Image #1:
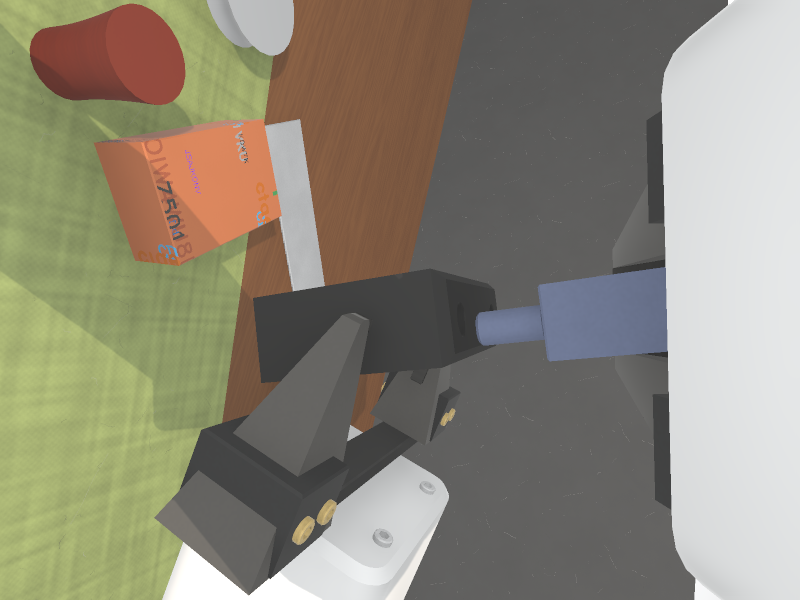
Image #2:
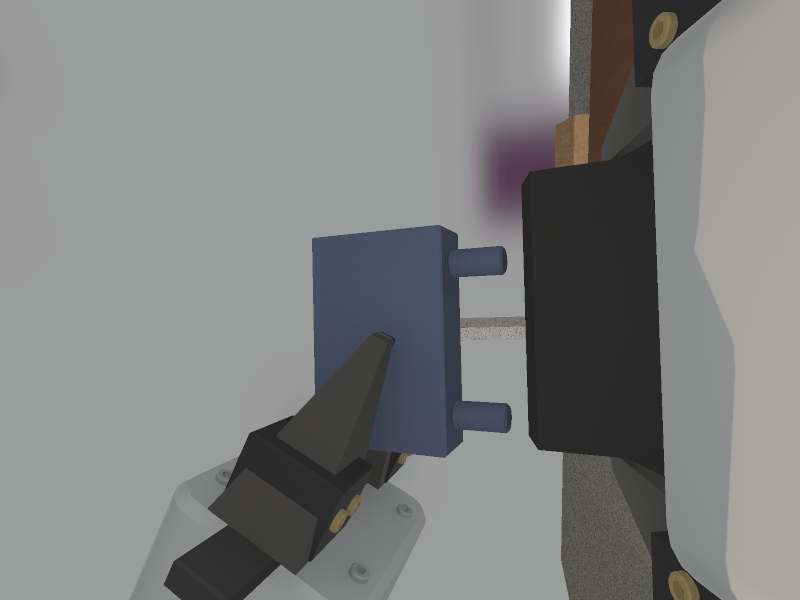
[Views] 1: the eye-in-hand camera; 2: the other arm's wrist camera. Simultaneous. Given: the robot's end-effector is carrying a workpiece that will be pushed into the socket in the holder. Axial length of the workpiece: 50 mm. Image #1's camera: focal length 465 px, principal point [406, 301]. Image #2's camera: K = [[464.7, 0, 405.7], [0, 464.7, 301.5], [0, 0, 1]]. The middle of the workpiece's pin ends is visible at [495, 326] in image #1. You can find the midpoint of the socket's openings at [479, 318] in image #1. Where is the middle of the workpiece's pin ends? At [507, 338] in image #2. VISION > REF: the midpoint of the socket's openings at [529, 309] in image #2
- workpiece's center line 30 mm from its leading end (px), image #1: [629, 311]
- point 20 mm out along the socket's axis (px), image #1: [558, 308]
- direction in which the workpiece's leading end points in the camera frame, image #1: [-0.93, 0.13, 0.35]
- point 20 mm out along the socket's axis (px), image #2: [449, 311]
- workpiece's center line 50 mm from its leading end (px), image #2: [328, 338]
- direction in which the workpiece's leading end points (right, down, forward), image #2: [0.91, -0.03, -0.40]
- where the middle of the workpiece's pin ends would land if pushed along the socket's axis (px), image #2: [529, 338]
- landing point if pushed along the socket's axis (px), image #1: [475, 328]
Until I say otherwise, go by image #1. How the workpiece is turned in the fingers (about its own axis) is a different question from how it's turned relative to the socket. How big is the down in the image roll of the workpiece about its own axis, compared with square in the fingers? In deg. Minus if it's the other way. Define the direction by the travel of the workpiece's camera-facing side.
0
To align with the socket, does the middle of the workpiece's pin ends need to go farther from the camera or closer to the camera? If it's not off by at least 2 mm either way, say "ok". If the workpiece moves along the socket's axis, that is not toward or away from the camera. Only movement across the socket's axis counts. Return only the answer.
farther
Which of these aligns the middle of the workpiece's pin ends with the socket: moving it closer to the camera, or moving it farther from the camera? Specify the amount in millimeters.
farther, 6.9 mm
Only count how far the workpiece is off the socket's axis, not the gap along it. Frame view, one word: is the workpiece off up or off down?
down
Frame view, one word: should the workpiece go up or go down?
up
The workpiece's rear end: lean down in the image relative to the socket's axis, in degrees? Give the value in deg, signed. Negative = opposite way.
0
